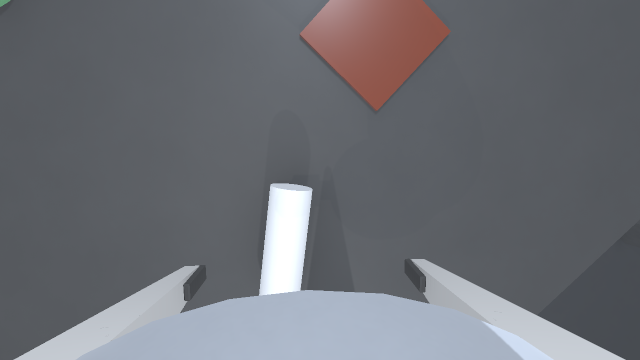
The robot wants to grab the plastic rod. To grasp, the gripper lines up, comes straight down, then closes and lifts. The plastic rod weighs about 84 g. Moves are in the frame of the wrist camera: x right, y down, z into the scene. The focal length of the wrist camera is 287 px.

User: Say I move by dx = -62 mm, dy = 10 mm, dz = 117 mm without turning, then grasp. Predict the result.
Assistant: A finger hits the plastic rod on the way in.

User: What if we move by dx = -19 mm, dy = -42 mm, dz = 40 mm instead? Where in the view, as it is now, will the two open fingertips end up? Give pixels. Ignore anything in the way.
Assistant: (200, 171) and (349, 169)

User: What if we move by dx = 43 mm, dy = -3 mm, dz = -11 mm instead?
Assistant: (310, 271) and (523, 265)
